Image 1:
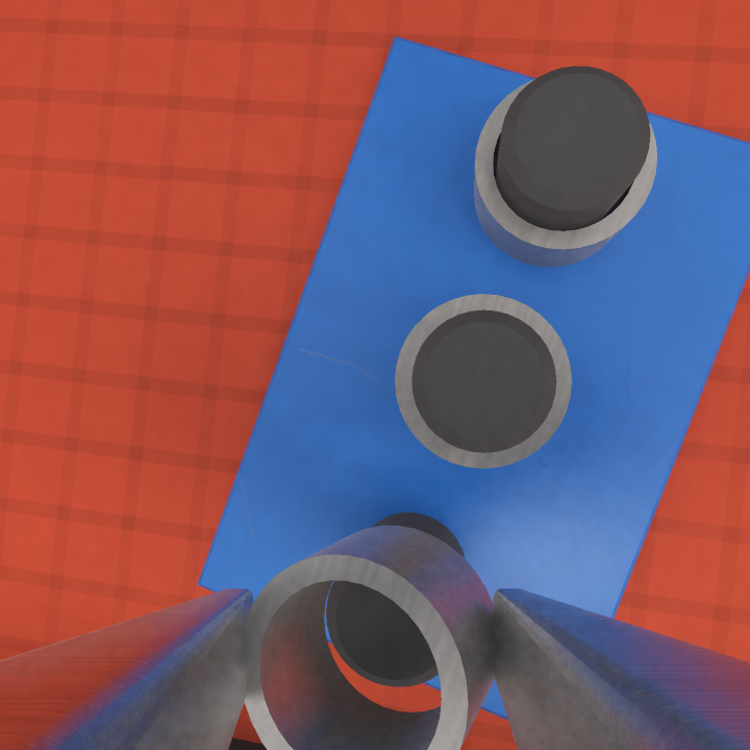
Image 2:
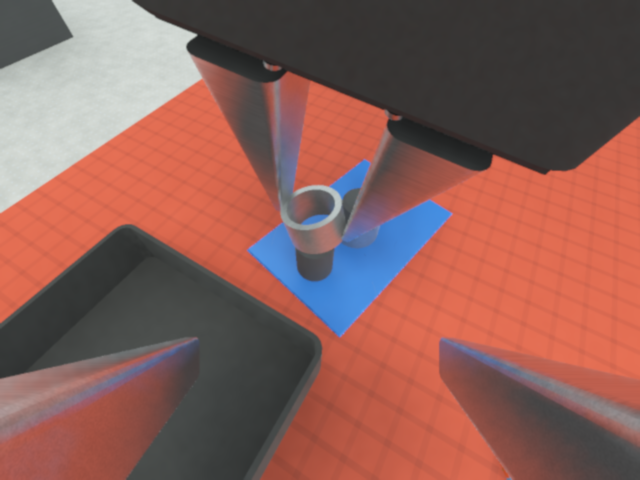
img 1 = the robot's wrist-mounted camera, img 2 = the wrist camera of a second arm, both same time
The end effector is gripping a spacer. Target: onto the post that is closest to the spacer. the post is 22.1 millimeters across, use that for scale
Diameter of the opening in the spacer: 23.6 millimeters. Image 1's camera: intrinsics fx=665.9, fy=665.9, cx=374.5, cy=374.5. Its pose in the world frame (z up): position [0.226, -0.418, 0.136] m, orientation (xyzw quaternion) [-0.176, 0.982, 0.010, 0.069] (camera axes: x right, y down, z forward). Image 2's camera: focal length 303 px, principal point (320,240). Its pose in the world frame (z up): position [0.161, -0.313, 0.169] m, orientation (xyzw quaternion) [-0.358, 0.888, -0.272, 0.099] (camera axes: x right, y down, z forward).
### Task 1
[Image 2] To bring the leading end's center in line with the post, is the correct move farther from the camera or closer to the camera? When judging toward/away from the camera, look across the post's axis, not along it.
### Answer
Closer
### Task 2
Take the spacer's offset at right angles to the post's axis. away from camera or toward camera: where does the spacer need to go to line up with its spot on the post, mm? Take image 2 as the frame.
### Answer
toward camera, 0.7 mm
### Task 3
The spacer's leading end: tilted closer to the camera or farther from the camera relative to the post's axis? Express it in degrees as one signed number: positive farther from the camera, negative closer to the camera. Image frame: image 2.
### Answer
-6
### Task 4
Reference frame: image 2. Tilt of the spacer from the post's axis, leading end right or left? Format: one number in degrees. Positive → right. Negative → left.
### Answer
13
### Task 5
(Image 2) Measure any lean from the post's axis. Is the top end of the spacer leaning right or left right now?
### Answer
Left
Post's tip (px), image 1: (393,621)
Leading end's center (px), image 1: (398,628)
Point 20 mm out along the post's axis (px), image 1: (375,679)
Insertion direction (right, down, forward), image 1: [0.14, 0.01, 0.99]
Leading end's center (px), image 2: (318,231)
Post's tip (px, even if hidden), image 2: (314,239)
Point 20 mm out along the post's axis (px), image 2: (315,216)
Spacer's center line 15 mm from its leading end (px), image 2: (312,211)
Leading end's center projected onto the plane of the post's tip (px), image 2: (318,238)
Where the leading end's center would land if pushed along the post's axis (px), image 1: (402,612)
